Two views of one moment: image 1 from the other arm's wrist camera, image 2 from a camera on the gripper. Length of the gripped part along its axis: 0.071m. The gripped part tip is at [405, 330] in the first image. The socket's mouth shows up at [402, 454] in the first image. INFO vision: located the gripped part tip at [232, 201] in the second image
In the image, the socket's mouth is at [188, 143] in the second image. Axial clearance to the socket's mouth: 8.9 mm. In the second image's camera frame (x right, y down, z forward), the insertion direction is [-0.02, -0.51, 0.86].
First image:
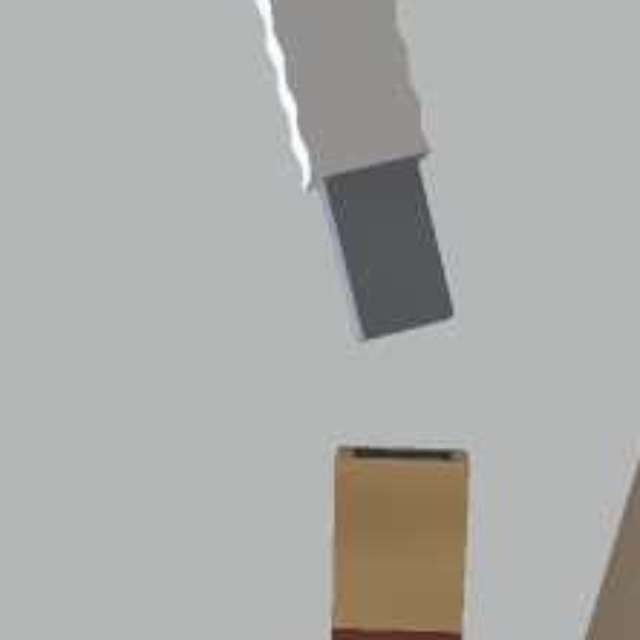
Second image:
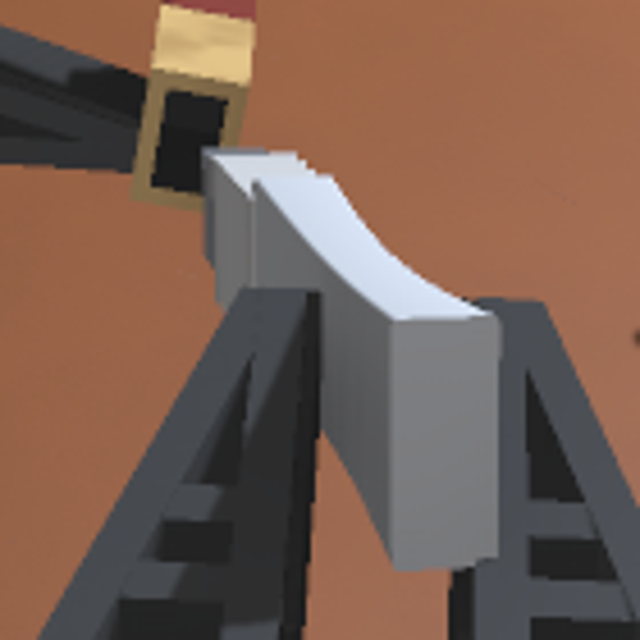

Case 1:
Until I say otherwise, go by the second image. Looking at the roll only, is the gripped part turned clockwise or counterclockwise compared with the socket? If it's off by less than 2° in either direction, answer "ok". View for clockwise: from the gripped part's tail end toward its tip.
Counterclockwise
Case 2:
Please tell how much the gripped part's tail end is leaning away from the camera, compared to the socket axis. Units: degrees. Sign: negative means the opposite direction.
-16
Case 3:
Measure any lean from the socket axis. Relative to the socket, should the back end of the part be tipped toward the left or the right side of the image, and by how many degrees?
Toward the left side, 8 degrees
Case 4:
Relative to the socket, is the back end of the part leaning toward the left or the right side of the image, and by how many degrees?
Toward the right side, 8 degrees
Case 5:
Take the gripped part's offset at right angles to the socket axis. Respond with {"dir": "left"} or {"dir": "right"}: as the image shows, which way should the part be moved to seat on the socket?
{"dir": "left"}
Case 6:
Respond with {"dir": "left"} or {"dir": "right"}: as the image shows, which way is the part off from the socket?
{"dir": "right"}
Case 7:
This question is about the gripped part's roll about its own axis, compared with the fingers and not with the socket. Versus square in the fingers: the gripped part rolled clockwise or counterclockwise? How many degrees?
Counterclockwise, 3°
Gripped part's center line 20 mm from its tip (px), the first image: [338, 59]
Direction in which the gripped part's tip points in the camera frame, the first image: [0.25, 0.95, 0.19]
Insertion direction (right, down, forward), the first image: [-0.03, 0.95, 0.31]
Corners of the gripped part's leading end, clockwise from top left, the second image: [201, 148], [261, 146], [262, 253], [203, 255]
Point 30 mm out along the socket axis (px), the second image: [165, 331]
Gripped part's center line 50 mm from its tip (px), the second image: [361, 348]
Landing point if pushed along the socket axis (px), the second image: [236, 150]
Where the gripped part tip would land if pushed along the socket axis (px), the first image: [401, 447]
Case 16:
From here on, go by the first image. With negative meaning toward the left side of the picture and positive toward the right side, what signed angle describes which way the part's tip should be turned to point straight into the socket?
-16°
